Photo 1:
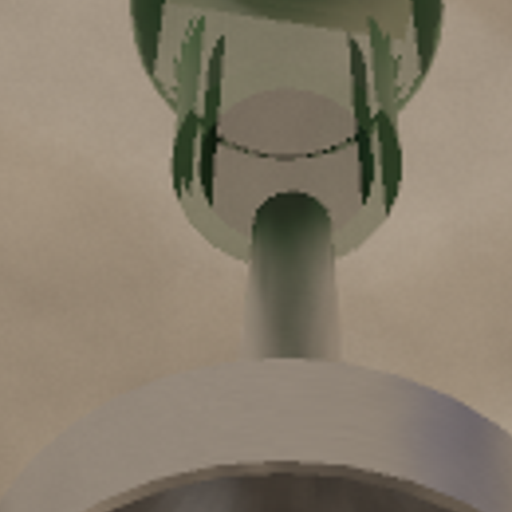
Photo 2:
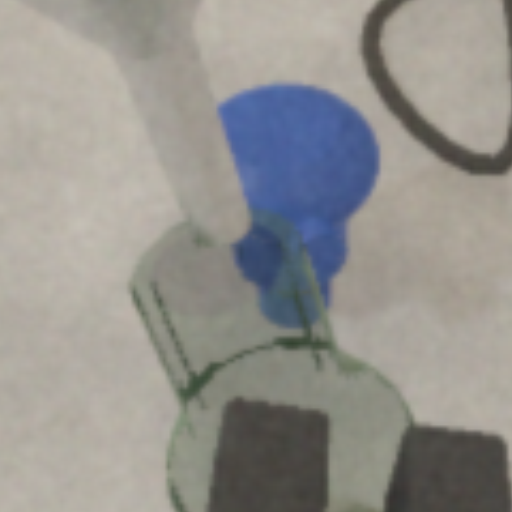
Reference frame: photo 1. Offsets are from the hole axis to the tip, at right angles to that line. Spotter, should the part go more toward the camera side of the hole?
Yes
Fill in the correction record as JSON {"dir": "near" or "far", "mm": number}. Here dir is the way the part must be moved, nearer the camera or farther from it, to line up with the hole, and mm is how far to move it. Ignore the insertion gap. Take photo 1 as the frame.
{"dir": "near", "mm": 2.3}
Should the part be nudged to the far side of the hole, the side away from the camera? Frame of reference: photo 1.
No
